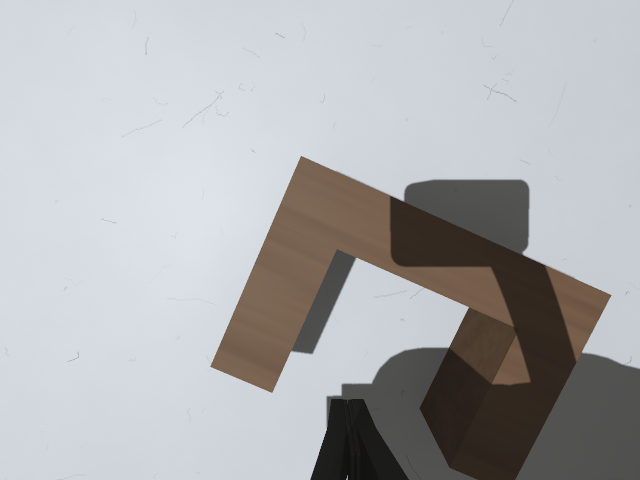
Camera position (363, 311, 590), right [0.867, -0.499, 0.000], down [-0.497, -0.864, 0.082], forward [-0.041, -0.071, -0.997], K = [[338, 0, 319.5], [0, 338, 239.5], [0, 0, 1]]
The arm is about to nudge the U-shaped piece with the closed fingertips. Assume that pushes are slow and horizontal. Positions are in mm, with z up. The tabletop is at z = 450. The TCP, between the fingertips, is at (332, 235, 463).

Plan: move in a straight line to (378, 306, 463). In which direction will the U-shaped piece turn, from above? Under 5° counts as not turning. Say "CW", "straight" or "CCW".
CW

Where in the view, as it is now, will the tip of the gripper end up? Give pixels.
(362, 203)

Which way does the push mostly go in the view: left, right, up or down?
up
